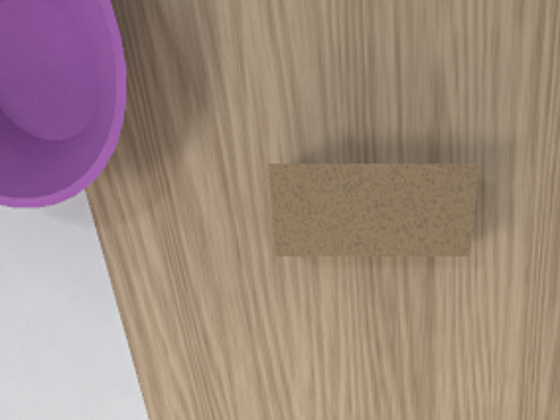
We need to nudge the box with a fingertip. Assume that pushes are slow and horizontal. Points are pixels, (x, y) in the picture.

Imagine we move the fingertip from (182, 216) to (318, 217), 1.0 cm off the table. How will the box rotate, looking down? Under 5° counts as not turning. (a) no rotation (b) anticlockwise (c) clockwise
a
